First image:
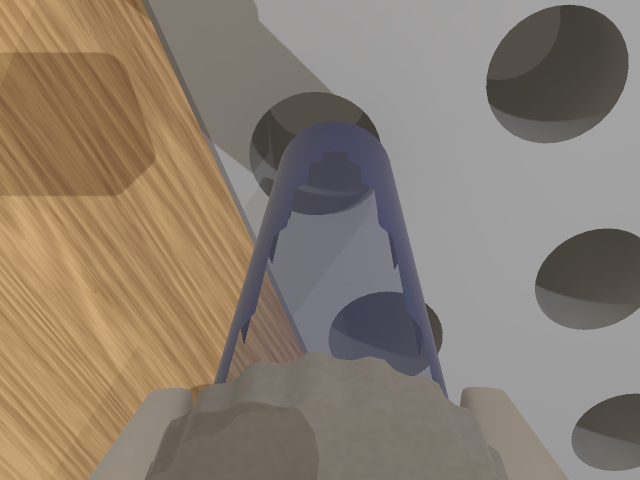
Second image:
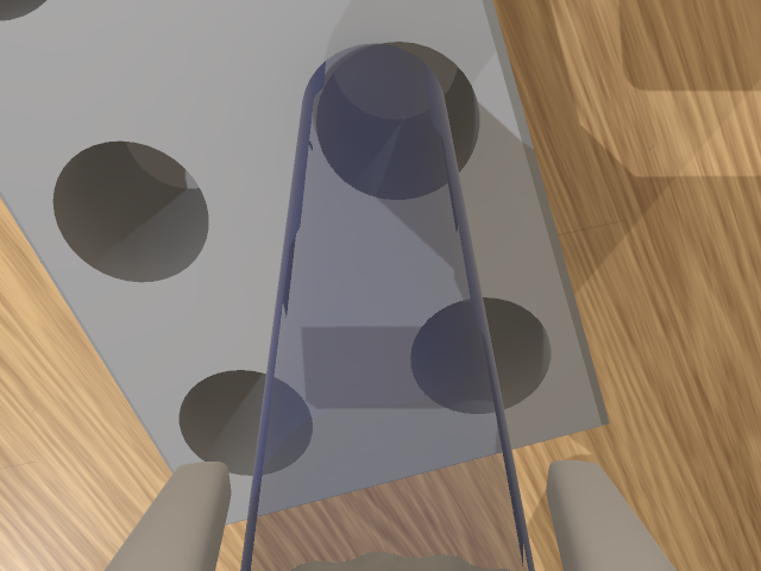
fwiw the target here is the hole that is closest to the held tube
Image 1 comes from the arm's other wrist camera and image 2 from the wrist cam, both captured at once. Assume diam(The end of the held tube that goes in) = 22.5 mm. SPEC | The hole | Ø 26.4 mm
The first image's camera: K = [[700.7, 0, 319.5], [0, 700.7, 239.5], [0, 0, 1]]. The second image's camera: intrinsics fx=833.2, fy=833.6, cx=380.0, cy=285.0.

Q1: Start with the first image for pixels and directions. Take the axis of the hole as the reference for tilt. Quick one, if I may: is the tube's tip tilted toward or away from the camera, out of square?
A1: Away

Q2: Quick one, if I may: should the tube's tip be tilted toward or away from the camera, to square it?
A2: Toward

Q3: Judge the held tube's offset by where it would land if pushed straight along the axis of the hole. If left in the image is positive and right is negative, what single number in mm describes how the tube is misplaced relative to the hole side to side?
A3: -3.8 mm

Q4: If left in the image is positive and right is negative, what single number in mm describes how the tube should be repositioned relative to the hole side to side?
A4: +3.8 mm

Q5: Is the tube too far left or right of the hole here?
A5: right

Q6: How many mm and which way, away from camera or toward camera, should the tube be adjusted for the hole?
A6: 3.1 mm toward the camera.

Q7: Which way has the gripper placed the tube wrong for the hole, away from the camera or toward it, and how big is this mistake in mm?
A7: Away from the camera, 3.1 mm.
